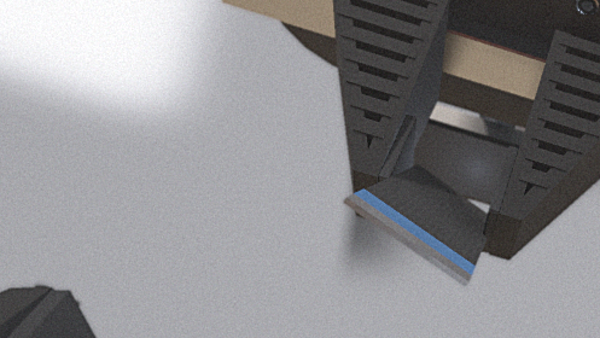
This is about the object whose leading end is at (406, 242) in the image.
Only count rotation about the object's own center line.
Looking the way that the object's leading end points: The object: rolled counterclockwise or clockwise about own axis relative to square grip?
Counterclockwise

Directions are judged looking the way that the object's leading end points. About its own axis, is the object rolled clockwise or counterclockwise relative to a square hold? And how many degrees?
19.1 degrees counterclockwise

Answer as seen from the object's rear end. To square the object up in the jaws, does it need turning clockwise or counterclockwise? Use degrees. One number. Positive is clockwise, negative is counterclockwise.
19.1

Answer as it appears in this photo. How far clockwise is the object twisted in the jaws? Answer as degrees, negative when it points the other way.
19.1
